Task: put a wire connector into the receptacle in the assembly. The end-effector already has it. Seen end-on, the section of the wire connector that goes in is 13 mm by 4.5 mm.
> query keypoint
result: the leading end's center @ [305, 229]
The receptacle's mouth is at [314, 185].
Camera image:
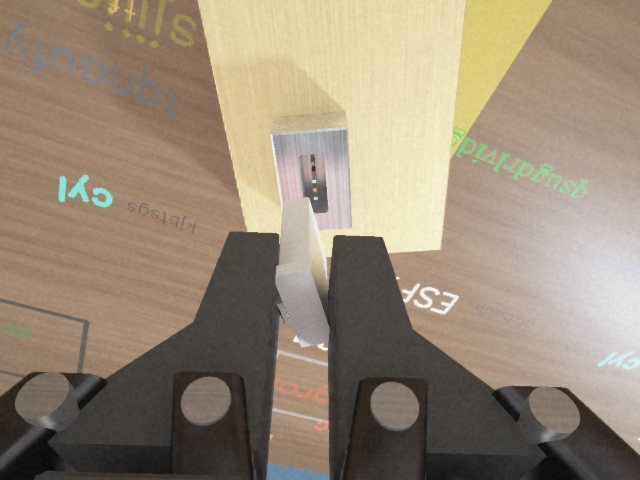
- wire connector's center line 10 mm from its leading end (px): [305, 267]
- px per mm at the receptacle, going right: 5.0
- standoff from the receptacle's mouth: 15.7 mm
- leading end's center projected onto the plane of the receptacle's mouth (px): [306, 184]
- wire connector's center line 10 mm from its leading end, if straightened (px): [304, 266]

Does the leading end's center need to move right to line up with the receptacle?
yes

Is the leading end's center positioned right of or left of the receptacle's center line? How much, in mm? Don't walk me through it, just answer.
1.5 mm left

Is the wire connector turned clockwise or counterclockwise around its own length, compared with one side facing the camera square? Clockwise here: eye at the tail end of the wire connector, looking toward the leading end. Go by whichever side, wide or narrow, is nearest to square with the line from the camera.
counterclockwise

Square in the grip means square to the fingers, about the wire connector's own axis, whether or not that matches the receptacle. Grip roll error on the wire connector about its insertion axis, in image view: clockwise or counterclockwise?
counterclockwise

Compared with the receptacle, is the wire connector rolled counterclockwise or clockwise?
counterclockwise

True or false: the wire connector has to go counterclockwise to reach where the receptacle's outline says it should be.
False.
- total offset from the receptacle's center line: 1.5 mm
